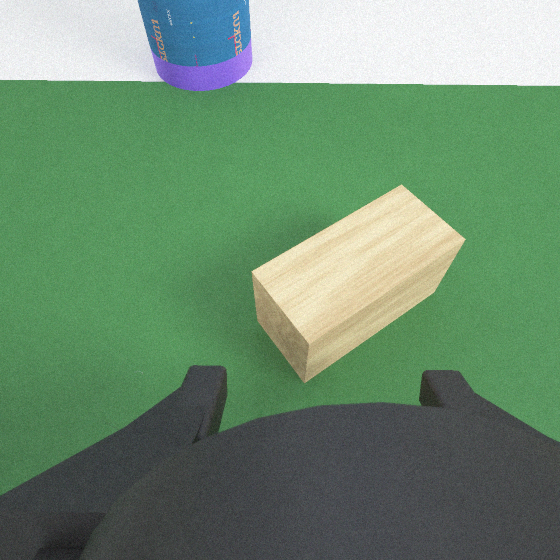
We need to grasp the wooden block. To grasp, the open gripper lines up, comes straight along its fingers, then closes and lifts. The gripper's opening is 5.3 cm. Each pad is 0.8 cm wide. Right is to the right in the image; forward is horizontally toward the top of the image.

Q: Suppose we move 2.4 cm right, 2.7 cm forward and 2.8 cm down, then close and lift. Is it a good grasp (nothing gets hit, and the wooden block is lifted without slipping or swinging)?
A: No

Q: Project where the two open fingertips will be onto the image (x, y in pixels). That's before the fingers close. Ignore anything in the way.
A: (307, 334) and (453, 336)

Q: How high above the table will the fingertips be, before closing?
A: 1.1 cm

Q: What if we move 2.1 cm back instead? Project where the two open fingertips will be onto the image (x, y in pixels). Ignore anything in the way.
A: (222, 461) and (434, 466)

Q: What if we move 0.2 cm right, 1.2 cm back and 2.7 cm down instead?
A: (242, 445) and (411, 449)

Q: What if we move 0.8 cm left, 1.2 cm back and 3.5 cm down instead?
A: (211, 452) and (372, 456)
